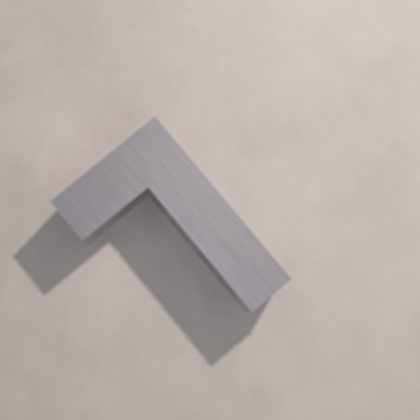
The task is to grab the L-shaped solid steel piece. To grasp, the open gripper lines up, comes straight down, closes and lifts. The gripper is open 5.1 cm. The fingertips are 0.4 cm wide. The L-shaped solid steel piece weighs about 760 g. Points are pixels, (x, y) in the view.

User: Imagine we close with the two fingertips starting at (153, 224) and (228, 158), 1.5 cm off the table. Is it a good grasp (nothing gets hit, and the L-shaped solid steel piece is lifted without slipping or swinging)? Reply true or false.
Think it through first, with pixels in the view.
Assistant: Way in: clear.
The fingers overlap it by 1.2 cm from their tips.
Width at the pads: 2.4 cm
Once gripped, the pads press on it head-on.
Weight: about 760 g
Center of mass: (172, 211), 1.0 cm horizontally from the middle of where it's gripped
The pads can hold that.
Answer: true
